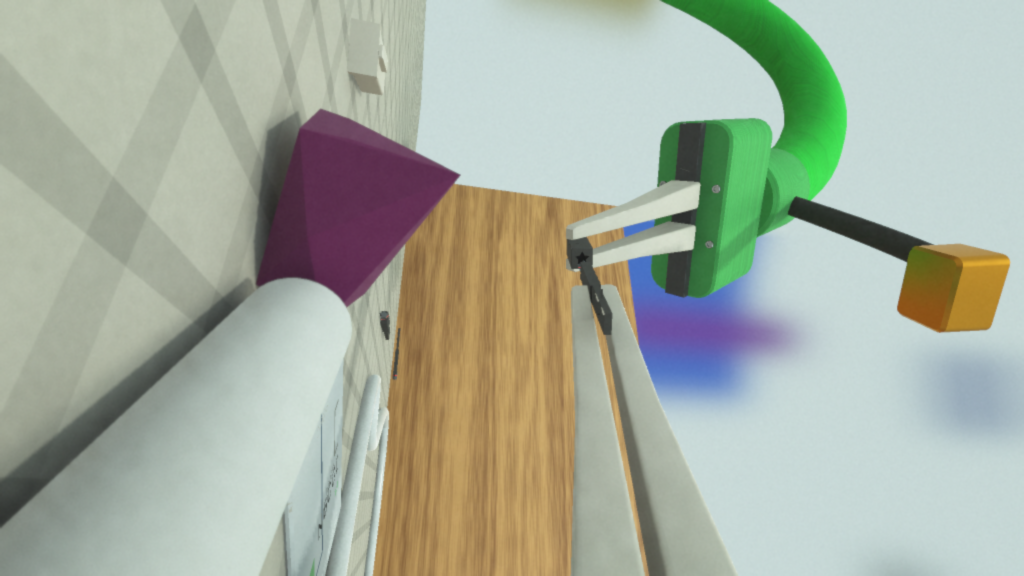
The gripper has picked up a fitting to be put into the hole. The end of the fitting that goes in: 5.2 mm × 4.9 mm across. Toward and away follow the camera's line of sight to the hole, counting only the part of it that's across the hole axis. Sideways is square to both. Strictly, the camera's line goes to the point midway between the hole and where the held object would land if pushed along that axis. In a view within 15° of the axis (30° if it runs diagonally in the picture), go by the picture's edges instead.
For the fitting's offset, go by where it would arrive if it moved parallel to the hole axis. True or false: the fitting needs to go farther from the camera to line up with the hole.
False

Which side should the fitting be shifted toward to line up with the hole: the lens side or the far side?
the lens side

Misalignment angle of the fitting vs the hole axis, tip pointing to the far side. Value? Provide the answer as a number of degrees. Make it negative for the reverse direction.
0

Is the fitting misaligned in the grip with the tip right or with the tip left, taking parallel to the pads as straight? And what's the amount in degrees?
0°
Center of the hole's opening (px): (582, 258)
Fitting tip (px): (583, 265)
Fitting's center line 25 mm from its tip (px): (591, 285)
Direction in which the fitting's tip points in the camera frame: [0.02, -0.35, 0.94]
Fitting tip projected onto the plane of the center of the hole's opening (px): (581, 262)
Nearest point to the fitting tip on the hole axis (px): (583, 261)
